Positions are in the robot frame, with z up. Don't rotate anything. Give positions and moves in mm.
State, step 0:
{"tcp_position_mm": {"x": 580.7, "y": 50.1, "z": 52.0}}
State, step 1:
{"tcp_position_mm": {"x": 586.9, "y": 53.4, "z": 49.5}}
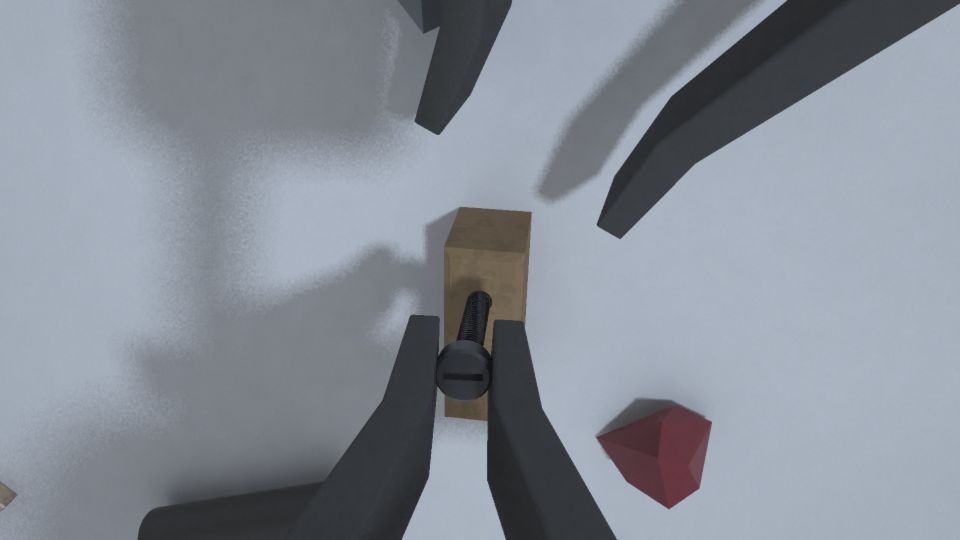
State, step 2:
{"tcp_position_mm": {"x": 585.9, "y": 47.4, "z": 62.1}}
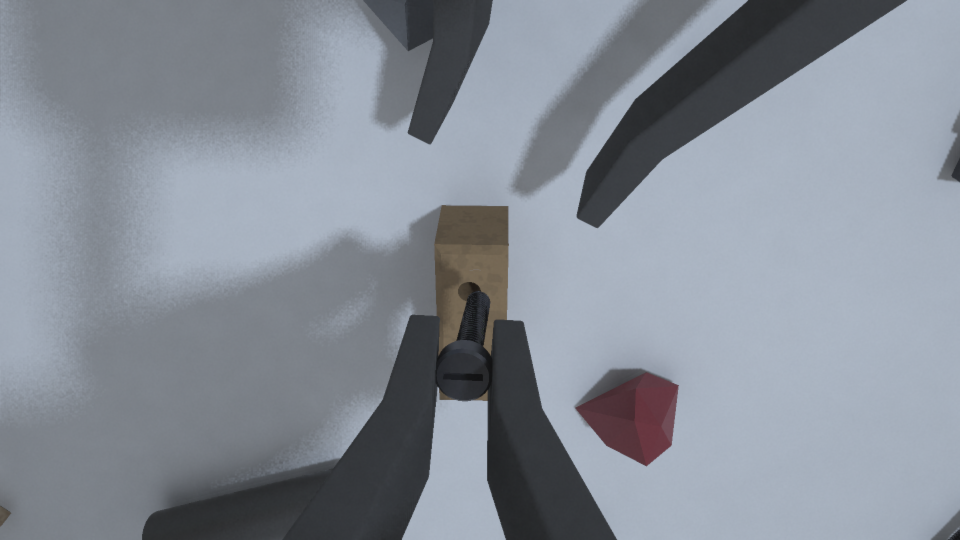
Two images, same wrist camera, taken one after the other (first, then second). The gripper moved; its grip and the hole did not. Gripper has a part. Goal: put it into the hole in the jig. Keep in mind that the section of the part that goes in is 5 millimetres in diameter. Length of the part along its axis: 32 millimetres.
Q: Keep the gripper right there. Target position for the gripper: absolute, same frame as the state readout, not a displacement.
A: {"x": 585.9, "y": 47.4, "z": 62.1}
